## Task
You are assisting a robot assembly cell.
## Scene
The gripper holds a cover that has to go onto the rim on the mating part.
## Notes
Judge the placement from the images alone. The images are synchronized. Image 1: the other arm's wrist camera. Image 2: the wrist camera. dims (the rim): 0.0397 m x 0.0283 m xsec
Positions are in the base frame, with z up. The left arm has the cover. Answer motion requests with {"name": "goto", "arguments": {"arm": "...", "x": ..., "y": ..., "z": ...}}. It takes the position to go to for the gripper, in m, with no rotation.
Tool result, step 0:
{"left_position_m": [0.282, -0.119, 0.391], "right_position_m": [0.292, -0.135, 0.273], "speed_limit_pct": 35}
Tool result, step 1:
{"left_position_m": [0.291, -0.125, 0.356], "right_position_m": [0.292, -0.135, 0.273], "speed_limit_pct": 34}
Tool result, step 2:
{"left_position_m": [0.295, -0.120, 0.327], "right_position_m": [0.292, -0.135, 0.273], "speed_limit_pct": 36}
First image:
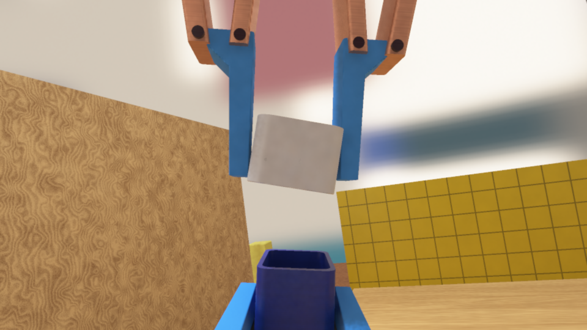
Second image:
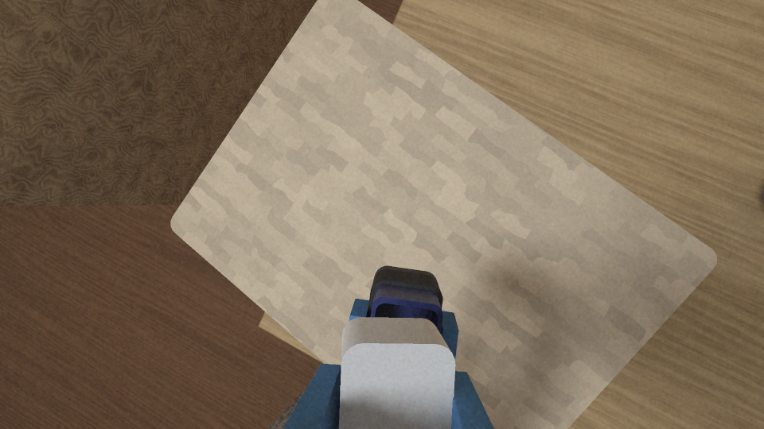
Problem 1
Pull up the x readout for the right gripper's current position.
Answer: 0.292

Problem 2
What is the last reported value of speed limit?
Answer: 36%

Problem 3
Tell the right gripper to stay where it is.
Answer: {"name": "goto", "arguments": {"arm": "right", "x": 0.292, "y": -0.135, "z": 0.273}}
